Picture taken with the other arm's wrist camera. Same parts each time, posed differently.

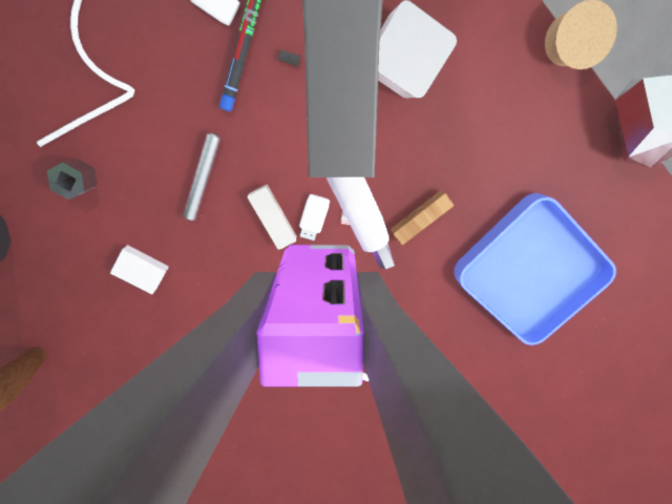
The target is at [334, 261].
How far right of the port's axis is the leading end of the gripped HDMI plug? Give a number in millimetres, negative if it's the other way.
15.8
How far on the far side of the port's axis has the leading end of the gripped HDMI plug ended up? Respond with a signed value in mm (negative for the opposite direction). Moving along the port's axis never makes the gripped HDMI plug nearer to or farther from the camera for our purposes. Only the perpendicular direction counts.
-3.3

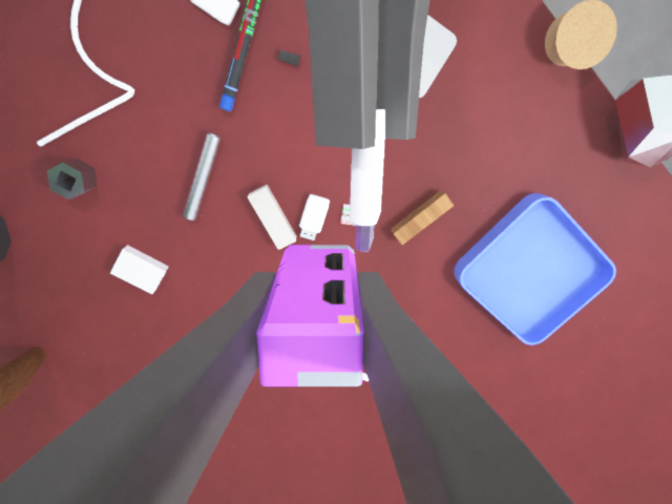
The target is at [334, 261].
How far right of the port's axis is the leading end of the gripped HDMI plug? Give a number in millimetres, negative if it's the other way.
9.6
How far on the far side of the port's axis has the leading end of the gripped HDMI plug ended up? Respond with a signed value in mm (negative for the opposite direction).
2.1

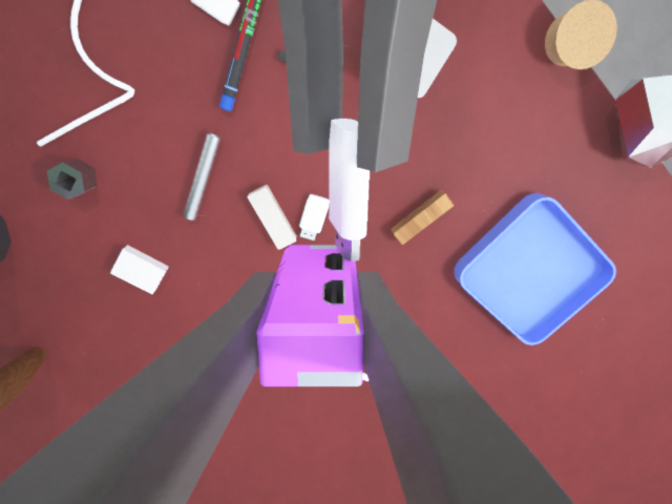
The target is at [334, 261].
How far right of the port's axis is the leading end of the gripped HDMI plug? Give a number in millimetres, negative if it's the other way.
3.8
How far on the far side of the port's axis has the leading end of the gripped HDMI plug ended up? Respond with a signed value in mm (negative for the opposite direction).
4.9

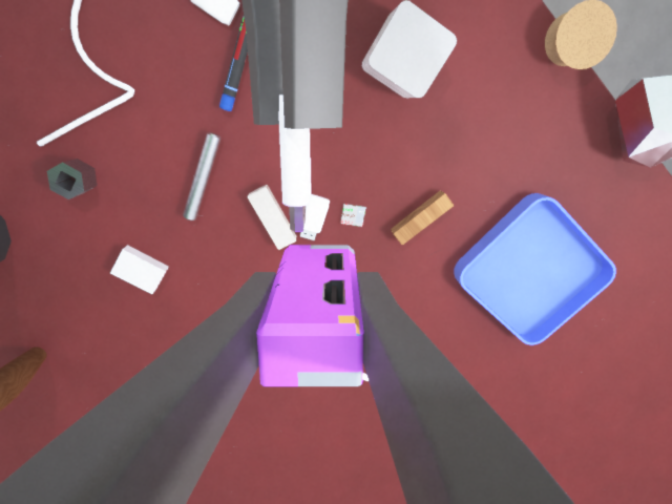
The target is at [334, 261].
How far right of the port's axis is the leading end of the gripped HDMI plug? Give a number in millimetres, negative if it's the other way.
-11.7
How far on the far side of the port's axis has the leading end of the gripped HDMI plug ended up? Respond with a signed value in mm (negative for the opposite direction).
10.0

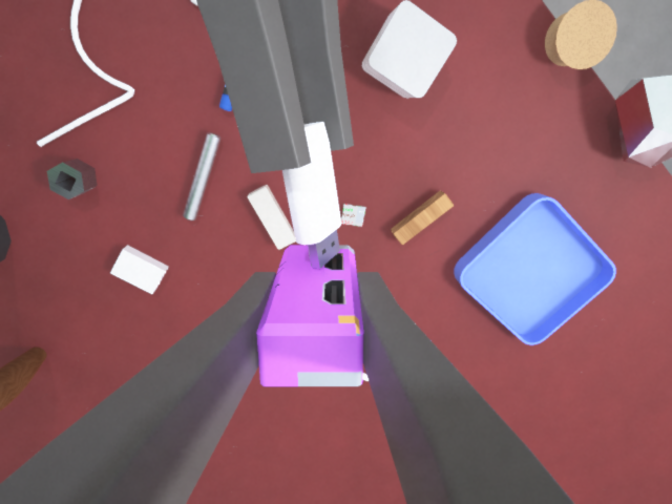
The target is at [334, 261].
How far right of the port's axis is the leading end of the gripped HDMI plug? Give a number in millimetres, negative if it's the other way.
-3.2
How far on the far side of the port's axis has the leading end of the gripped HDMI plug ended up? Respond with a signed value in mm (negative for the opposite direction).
-1.3
